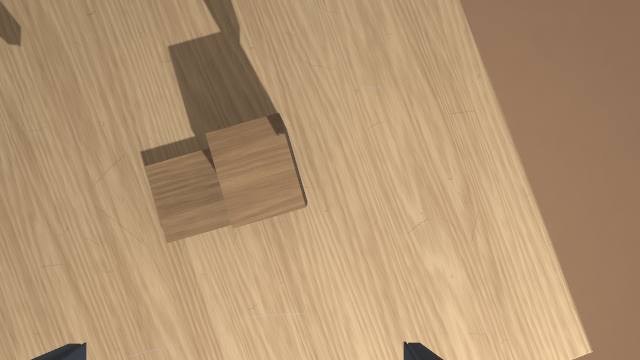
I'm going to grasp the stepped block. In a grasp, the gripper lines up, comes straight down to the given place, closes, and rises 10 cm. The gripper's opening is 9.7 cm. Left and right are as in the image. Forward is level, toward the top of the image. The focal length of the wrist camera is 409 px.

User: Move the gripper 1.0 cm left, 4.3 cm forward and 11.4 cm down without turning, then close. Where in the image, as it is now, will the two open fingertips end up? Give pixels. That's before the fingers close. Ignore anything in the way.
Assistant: (177, 201) and (343, 202)

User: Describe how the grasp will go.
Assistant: It's held firmly, and lifts cleanly.

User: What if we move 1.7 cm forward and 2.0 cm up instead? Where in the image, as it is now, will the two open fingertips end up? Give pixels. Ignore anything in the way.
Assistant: (44, 322) and (419, 321)
